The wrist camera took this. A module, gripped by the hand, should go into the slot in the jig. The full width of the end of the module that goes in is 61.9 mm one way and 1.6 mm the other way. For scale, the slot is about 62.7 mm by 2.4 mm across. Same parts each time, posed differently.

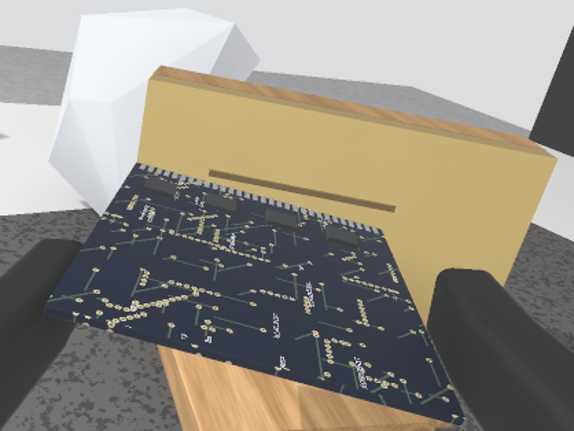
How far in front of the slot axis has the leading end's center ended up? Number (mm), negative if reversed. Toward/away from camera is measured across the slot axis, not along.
+18.2
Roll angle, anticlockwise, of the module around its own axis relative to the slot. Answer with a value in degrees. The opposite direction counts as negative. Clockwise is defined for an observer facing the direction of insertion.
-4.4
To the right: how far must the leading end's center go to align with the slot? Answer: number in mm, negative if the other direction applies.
+12.3
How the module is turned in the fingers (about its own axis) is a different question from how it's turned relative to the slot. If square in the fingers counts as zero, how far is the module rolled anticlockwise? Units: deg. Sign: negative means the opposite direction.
-12.3
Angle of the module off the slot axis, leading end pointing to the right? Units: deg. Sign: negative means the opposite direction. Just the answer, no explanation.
0.0
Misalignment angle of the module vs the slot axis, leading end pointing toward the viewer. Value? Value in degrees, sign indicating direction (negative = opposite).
0.0
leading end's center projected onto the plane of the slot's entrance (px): (259, 141)
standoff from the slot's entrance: 51.8 mm

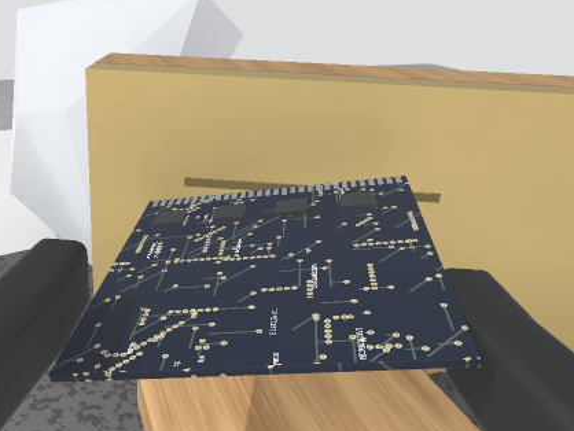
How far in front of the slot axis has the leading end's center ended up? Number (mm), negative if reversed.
+2.1
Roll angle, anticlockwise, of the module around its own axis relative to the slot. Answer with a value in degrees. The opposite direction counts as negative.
+11.6
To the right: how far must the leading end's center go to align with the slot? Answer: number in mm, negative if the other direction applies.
+9.1
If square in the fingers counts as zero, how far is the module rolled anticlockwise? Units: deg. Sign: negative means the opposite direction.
+11.7
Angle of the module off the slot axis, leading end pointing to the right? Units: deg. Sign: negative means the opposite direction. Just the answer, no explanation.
+4.0
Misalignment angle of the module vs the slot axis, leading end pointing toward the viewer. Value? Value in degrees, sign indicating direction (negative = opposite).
+1.7
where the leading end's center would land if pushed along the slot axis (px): (272, 186)
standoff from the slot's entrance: 3.7 mm

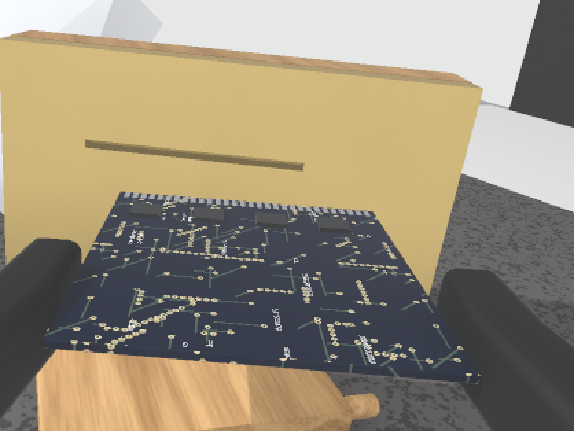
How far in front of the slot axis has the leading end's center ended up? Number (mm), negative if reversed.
-2.5
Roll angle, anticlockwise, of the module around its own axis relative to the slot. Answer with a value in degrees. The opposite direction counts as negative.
+1.3
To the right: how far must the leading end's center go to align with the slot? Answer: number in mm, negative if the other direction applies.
-15.6
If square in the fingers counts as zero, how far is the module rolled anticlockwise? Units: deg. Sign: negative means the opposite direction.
-1.8
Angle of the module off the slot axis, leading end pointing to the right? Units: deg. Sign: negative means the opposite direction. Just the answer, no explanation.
-1.7
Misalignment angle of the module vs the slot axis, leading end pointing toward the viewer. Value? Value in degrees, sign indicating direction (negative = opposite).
-1.5
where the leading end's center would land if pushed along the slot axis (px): (246, 171)
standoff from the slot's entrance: 26.4 mm

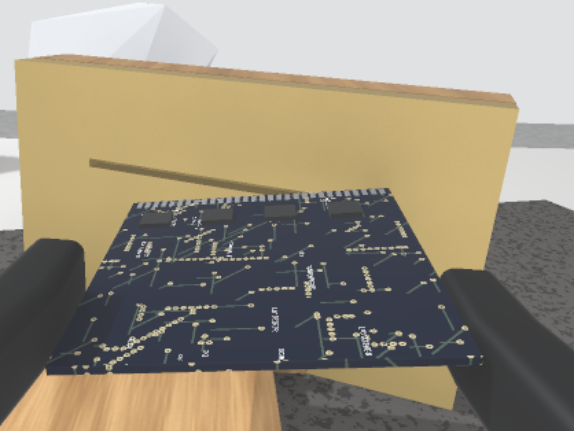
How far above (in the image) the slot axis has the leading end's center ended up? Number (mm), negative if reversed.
-0.8
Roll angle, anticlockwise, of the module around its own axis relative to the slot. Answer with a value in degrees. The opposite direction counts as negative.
+7.7
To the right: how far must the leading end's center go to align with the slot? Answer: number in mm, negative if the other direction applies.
-21.5
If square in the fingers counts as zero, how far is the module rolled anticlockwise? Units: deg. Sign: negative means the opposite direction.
+7.7
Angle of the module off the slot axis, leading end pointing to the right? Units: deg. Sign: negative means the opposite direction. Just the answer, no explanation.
-16.3
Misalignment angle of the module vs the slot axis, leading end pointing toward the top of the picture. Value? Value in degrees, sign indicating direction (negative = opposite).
+4.1
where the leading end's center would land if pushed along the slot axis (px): (267, 189)
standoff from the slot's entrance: 8.6 mm

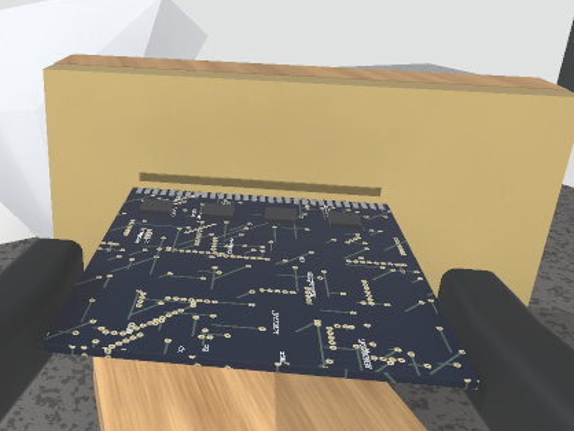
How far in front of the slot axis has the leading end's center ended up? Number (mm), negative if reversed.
0.0
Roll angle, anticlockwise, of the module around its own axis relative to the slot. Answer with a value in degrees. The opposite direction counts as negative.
0.0
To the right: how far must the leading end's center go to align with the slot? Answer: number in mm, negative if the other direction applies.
0.0
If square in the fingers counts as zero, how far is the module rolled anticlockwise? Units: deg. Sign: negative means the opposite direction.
0.0
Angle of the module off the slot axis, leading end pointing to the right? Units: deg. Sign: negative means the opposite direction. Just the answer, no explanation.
0.0
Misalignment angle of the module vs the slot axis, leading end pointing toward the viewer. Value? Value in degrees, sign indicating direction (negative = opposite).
0.0
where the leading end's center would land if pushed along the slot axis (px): (258, 184)
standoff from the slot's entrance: 10.4 mm

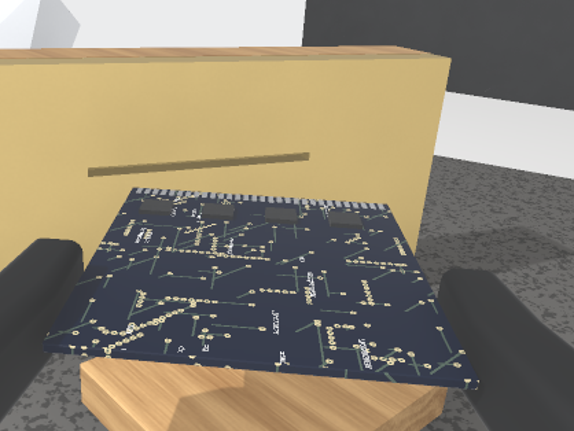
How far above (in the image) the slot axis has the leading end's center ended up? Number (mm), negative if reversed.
-3.5
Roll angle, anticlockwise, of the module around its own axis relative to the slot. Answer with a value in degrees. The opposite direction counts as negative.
0.0
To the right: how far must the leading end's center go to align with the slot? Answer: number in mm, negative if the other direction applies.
-6.6
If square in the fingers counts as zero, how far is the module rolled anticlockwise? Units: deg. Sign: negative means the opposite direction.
0.0
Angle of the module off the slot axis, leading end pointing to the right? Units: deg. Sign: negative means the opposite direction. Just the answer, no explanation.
+24.9
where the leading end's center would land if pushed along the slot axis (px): (228, 173)
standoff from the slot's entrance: 19.6 mm
